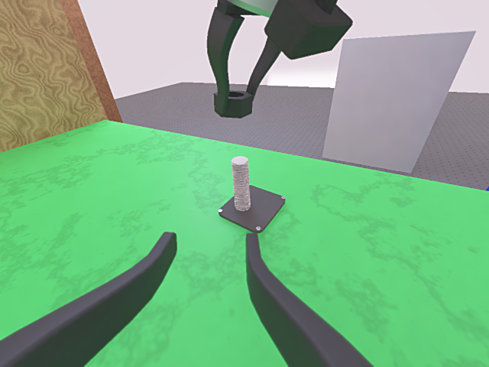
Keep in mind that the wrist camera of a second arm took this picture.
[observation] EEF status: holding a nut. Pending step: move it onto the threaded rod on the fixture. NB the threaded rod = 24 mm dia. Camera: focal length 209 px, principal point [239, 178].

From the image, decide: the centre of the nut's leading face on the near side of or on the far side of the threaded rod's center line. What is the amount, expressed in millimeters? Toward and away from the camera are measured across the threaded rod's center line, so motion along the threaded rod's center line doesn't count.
Can't tell exactly from this view: somewhere between 10.0 mm to the near side and 3.0 mm to the far side. I'd look again from closer, or from another side.
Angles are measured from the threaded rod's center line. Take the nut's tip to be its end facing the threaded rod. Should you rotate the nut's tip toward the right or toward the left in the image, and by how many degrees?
Toward the right, 5°
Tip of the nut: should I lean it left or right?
Right.
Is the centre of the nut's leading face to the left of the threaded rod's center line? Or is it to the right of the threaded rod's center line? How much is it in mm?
4.2 mm left
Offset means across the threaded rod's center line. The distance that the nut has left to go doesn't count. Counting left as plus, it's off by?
4.2 mm
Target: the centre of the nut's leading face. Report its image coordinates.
[233, 112]
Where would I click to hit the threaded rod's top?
[239, 159]
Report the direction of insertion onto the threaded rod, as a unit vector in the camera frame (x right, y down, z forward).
[0.06, 0.83, 0.55]
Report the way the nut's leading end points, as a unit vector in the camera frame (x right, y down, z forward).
[-0.03, 0.82, 0.57]
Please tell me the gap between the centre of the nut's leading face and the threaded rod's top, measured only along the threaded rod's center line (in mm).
64.7
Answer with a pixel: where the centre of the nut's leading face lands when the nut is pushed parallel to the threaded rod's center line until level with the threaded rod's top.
[236, 161]
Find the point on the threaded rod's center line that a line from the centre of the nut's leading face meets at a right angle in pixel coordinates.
[236, 111]
